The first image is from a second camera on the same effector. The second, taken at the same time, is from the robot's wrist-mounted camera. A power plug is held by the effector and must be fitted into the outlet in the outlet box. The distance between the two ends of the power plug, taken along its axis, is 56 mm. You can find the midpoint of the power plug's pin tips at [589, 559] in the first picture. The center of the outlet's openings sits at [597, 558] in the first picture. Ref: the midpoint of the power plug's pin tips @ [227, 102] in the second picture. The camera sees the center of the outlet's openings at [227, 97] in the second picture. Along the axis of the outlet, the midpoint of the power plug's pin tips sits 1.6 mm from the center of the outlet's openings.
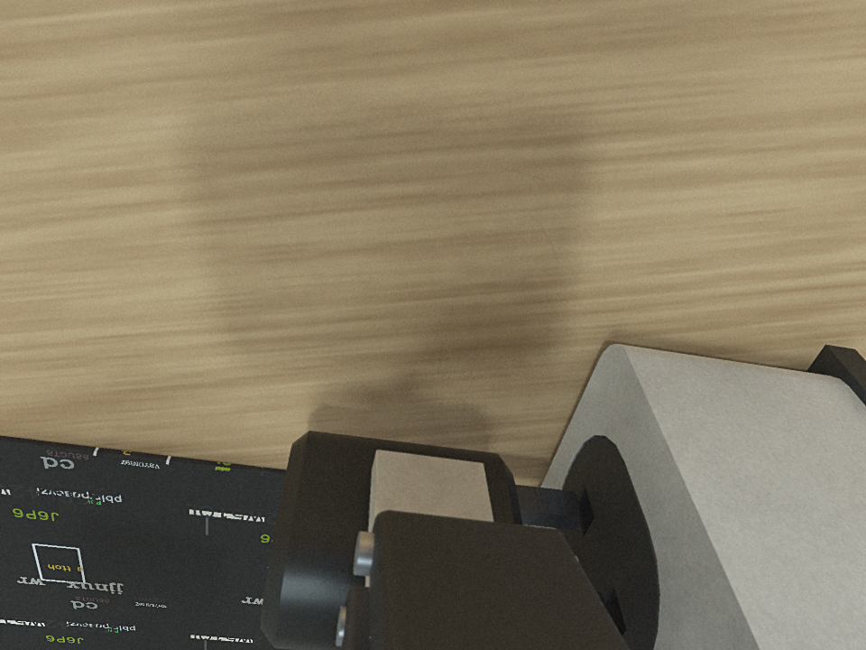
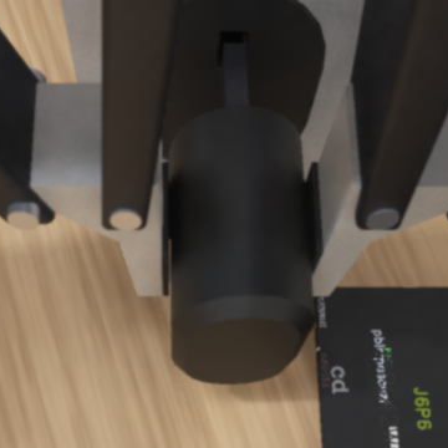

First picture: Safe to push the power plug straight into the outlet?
Yes. It's lined up and straight, so slide it straight in.

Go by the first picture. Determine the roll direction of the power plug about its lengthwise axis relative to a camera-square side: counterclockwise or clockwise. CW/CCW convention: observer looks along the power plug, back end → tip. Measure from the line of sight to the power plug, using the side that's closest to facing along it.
Counterclockwise
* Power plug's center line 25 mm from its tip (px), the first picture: [456, 546]
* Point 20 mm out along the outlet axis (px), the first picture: [492, 548]
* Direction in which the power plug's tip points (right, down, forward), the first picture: [0.98, 0.14, 0.14]
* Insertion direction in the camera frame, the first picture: [0.98, 0.14, 0.14]
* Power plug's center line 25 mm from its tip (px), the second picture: [232, 208]
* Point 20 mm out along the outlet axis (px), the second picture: [230, 180]
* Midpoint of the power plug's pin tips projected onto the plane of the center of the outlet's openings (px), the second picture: [227, 96]
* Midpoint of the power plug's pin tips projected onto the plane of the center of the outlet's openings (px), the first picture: [597, 560]

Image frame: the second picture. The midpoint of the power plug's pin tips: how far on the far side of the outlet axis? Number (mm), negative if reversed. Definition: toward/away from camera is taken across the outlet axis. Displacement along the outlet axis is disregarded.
0
